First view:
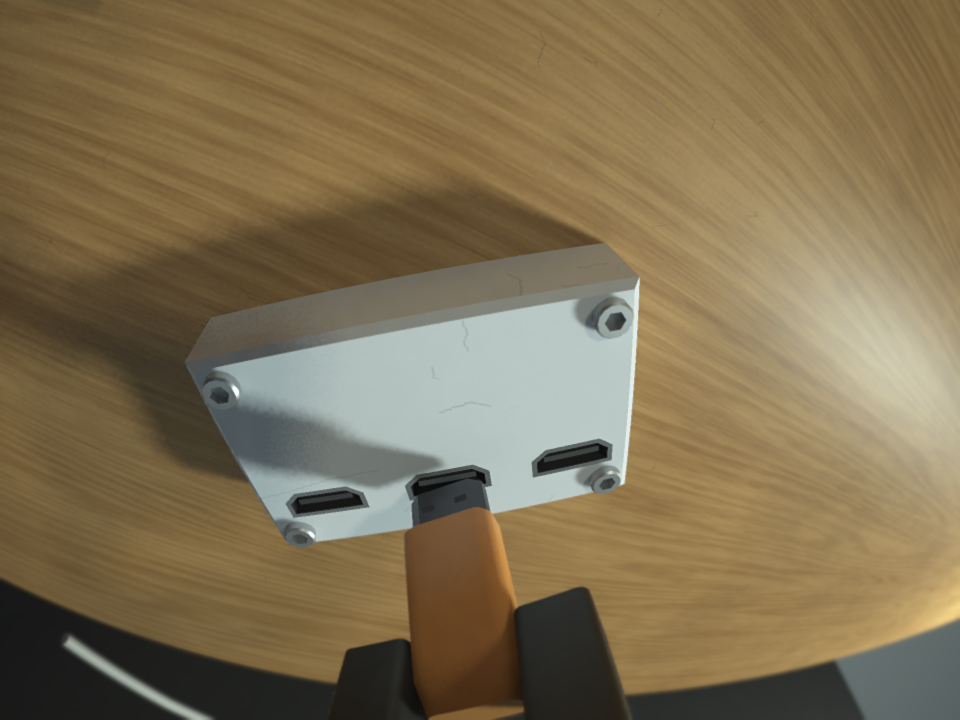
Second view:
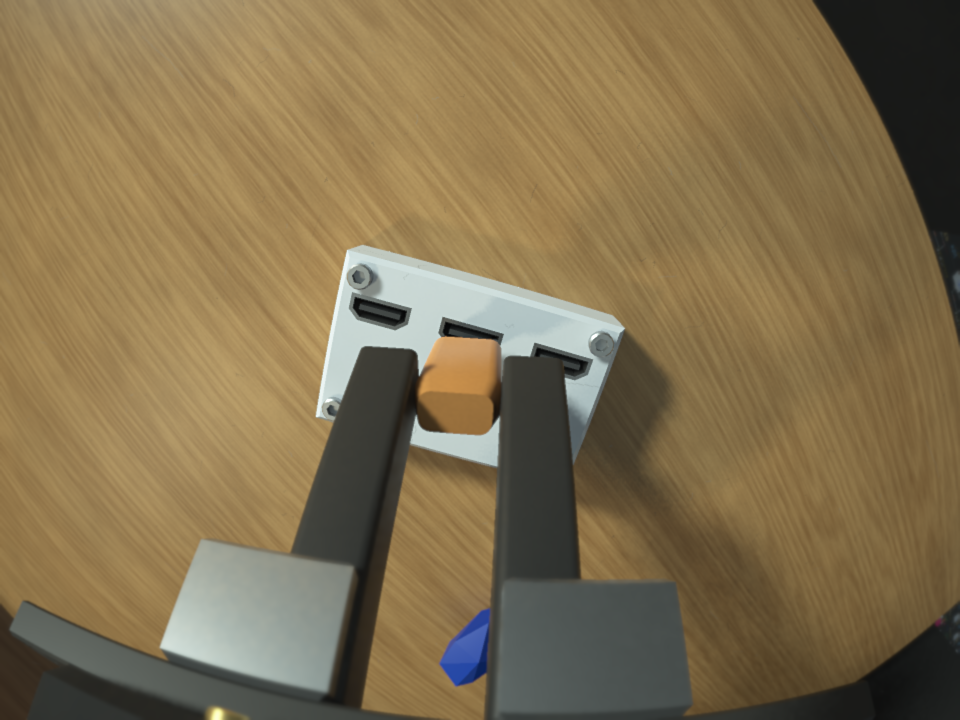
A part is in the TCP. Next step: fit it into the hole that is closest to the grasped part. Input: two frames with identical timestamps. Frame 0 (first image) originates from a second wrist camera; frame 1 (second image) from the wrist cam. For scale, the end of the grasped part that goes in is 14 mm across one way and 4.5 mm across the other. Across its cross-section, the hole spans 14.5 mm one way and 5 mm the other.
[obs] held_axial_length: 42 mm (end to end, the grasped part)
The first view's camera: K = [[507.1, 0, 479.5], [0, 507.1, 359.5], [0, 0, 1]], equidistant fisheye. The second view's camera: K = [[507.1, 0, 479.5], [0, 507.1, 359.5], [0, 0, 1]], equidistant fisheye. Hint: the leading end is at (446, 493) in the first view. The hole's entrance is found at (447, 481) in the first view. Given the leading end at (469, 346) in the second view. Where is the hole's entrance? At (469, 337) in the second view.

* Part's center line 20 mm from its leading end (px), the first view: (459, 584)
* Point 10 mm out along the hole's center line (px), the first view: (453, 522)
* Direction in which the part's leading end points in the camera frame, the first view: [-0.15, -0.55, 0.82]
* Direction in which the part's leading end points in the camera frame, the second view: [0.04, -0.30, 0.95]
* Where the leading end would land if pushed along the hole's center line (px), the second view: (470, 342)
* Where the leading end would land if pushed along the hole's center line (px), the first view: (444, 478)
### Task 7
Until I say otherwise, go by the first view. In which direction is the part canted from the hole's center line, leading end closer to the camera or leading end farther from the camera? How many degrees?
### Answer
0°
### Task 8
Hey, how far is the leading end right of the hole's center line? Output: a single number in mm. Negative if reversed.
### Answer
-0.5
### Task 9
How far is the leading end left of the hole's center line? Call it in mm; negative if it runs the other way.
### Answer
0.5
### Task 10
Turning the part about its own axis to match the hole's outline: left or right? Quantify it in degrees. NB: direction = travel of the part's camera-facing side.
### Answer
12° right
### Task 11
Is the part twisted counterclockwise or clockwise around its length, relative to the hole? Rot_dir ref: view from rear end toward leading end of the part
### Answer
Counterclockwise
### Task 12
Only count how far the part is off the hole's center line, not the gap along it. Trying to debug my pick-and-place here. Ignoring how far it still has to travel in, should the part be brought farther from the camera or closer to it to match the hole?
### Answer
Farther
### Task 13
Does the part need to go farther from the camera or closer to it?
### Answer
Farther from the camera, by 1.1 mm.
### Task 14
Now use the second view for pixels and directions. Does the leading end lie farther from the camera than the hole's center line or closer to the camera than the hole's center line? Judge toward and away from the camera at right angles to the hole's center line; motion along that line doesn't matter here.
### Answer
Farther
